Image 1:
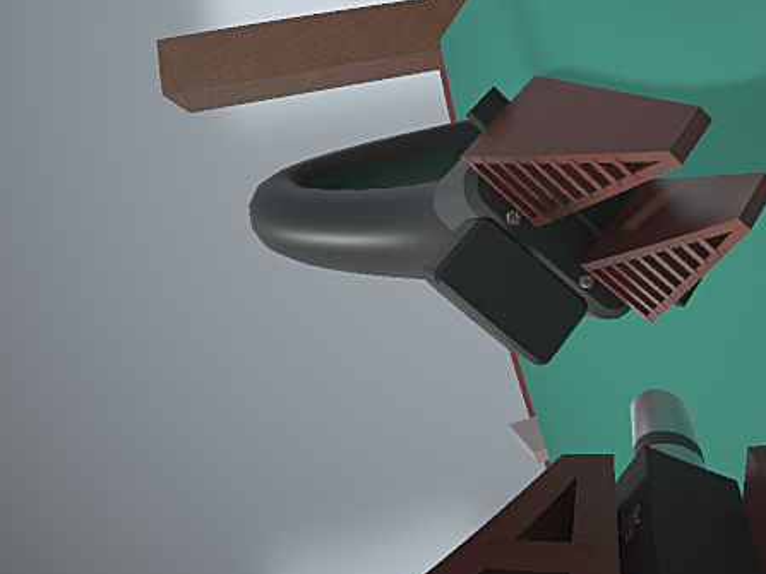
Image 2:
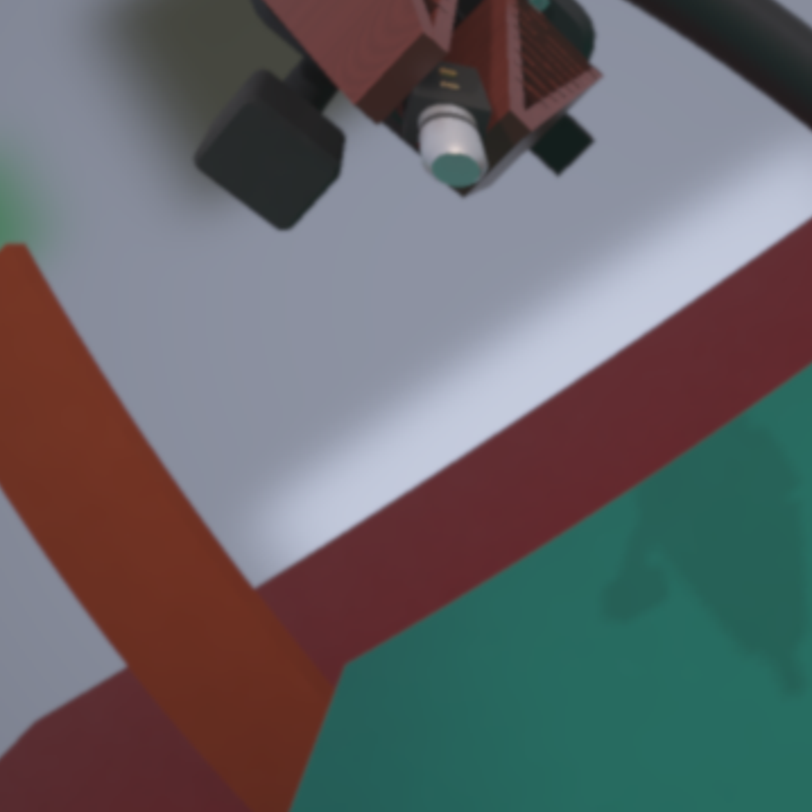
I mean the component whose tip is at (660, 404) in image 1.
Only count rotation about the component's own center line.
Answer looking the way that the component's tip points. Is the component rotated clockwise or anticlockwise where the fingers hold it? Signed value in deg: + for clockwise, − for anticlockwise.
30

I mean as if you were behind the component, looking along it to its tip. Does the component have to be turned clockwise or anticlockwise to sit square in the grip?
Anticlockwise

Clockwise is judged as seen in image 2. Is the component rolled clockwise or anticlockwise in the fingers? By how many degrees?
Anticlockwise, 30°

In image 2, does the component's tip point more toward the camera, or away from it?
Toward

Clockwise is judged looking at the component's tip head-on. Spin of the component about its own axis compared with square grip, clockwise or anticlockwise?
Anticlockwise

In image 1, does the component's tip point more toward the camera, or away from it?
Away
